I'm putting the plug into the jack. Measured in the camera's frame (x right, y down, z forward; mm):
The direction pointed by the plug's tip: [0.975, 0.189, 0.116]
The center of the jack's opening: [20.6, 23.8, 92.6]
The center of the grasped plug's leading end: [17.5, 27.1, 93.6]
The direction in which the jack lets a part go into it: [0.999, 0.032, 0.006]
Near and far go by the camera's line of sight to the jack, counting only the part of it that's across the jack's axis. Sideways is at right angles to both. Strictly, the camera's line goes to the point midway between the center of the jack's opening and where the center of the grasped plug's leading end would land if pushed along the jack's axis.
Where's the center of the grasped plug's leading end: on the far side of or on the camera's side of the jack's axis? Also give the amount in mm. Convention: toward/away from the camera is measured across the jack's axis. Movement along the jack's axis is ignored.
1.8 mm to the far side
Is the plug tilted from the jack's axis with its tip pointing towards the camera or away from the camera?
Away
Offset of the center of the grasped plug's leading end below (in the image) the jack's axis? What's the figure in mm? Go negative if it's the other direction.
3.0
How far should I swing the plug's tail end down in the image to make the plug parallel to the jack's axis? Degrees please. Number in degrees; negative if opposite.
7
